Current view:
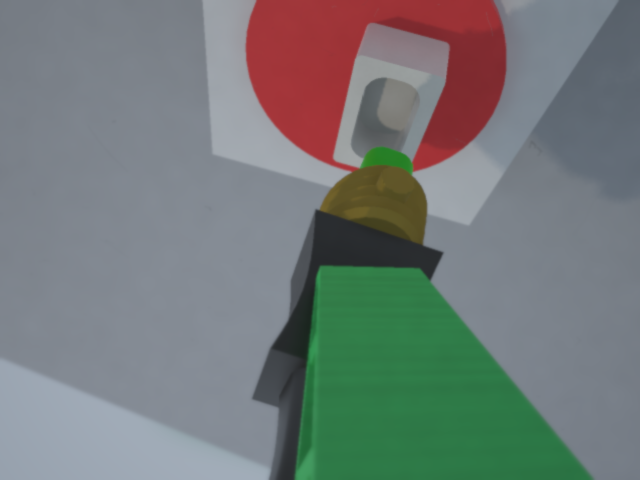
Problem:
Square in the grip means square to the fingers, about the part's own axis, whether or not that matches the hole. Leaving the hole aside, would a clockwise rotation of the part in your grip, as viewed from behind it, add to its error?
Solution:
Yes

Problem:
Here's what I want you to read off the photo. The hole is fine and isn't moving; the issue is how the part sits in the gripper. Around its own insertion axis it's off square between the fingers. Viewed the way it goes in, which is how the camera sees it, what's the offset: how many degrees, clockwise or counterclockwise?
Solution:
5 degrees clockwise

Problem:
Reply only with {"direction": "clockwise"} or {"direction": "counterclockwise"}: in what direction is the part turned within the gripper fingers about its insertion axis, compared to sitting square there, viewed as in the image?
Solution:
{"direction": "clockwise"}

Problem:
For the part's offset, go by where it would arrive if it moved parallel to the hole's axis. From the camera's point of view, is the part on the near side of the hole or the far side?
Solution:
The far side.

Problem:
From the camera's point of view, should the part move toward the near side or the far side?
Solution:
Toward the near side.

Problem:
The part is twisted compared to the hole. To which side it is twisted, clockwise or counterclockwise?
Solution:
Clockwise

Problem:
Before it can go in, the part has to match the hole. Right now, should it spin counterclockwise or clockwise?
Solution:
counterclockwise

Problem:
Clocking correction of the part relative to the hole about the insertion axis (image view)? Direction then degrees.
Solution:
CCW 5 deg

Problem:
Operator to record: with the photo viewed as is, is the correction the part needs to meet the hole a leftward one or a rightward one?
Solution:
Leftward
